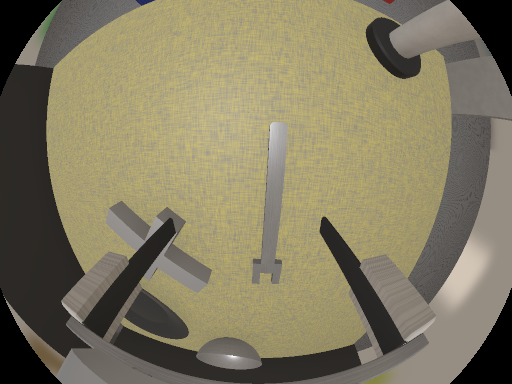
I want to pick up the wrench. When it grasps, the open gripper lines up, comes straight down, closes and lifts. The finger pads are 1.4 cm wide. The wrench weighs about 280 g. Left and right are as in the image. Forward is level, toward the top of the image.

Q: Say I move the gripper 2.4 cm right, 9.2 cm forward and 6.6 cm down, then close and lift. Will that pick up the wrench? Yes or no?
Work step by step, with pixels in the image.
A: Open fingertips: [219, 107] and [325, 108]
Their height above the table: 0.2 cm
Way in: clear.
Between the pads: nothing. They close 1.0 cm to the side of it.
Answer: No

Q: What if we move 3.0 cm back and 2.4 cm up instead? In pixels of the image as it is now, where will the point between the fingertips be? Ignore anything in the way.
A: [244, 283]

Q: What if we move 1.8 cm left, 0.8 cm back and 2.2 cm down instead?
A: [225, 222]

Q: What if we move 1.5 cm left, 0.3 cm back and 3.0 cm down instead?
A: [229, 212]
